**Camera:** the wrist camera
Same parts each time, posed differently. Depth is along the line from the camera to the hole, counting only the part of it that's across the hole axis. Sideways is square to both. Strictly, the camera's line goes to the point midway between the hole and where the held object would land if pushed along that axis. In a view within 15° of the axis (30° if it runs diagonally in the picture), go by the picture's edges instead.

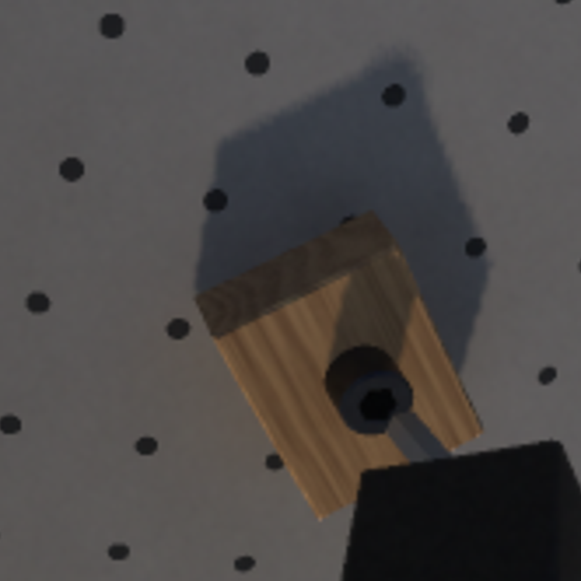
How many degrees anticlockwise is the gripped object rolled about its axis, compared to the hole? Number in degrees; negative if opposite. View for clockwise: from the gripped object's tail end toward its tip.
10
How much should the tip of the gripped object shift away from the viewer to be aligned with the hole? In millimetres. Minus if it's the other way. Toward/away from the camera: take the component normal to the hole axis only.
2.8
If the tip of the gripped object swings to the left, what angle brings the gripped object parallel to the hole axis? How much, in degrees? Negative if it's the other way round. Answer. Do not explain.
-3
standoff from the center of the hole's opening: 8.5 mm

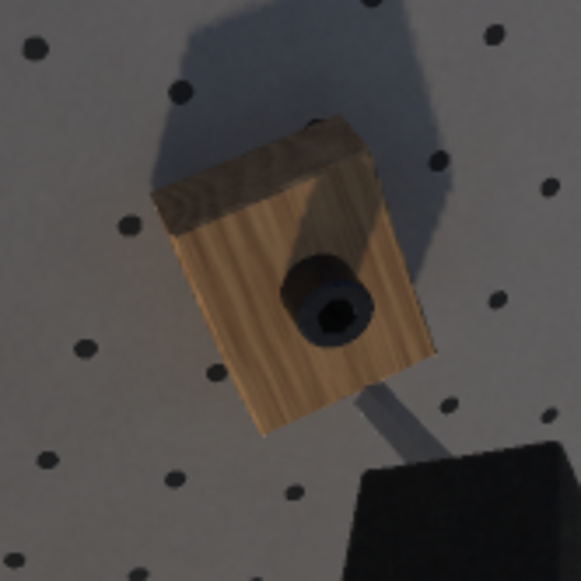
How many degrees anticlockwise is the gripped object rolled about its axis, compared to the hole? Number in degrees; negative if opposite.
9
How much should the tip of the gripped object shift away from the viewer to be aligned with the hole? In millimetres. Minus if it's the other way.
-2.7
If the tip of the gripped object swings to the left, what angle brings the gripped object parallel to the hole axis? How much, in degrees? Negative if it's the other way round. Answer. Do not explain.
-5
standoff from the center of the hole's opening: 9.7 mm

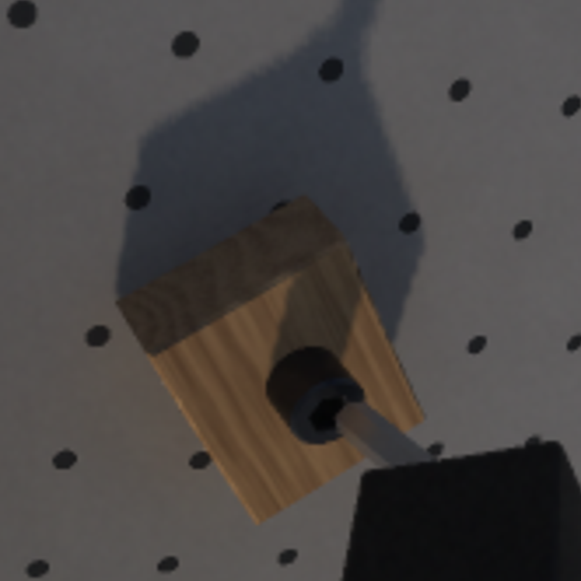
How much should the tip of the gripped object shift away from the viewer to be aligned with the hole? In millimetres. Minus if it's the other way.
-0.6
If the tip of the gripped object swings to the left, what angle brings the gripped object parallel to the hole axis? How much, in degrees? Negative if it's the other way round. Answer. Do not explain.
-8
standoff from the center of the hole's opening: 1.2 mm

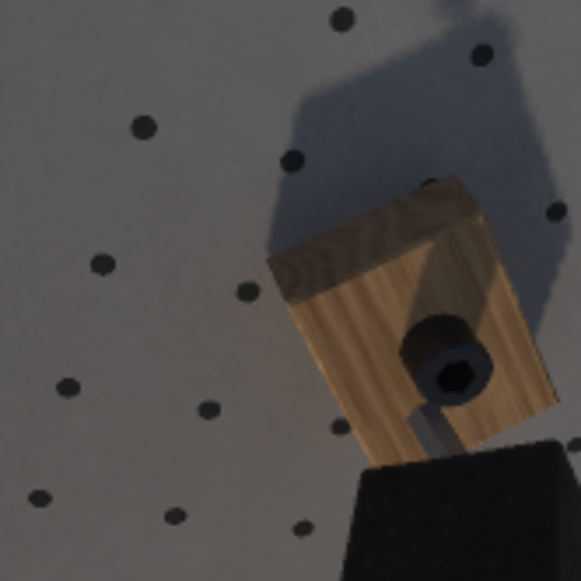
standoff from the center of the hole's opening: 3.1 mm

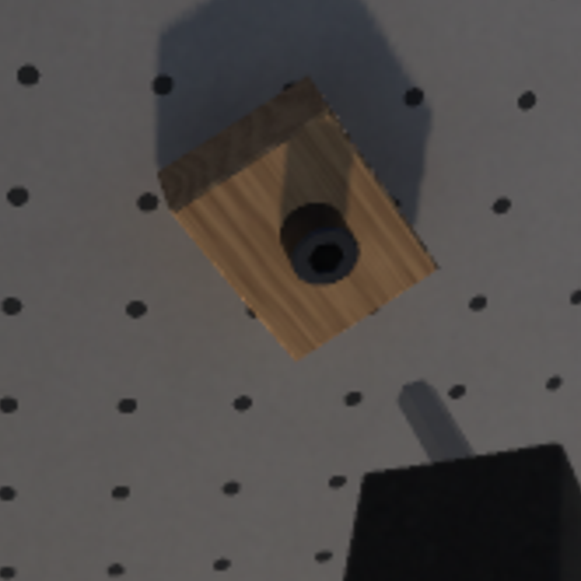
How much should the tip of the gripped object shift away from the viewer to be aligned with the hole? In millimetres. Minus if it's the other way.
1.9
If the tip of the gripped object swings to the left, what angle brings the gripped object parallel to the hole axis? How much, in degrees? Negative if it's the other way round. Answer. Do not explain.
0
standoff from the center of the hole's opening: 28.1 mm

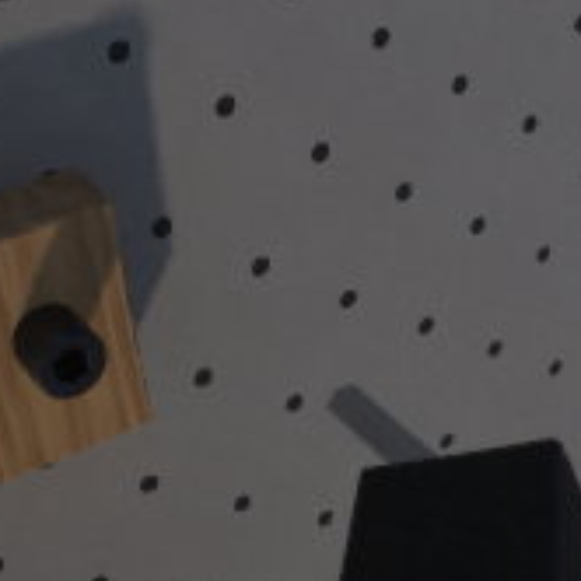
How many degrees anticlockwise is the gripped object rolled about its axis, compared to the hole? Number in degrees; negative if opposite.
20
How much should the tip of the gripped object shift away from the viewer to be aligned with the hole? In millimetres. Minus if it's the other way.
-9.5
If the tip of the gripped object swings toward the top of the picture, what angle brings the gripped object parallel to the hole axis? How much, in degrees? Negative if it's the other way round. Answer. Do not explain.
-3
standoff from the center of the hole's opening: 20.3 mm

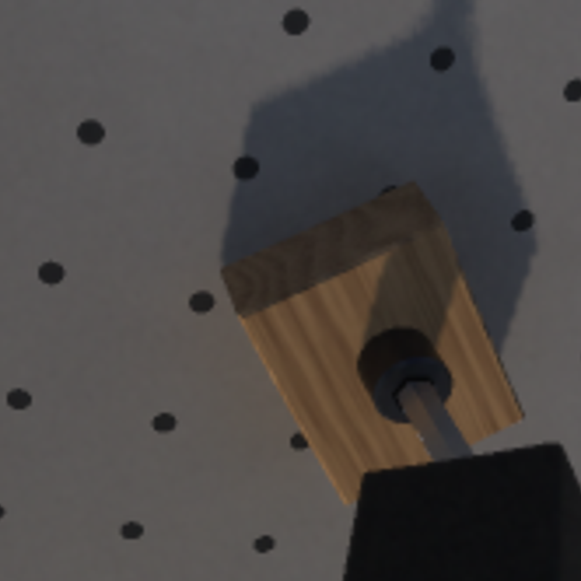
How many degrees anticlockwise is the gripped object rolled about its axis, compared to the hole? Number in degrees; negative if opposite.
0
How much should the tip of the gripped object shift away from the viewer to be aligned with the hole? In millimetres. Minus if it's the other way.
0.0
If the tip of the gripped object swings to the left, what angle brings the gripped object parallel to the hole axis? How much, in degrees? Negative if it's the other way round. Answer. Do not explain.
0
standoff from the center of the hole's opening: 0.2 mm

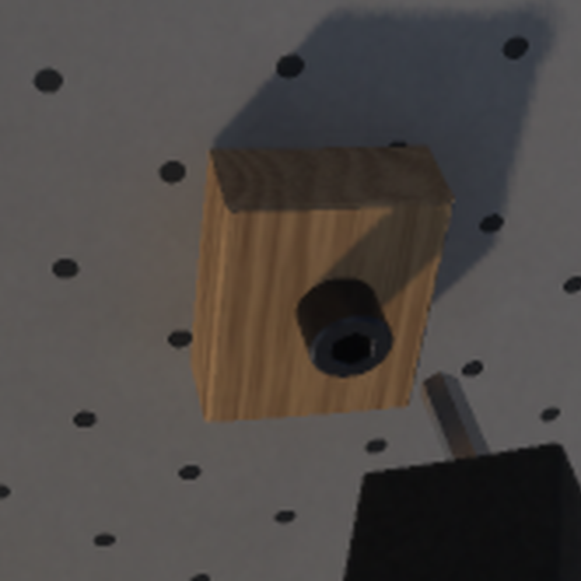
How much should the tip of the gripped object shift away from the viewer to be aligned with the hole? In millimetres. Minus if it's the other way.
-7.9
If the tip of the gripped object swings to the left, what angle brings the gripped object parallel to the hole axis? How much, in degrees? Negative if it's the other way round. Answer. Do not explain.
2
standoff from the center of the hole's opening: 1.3 mm
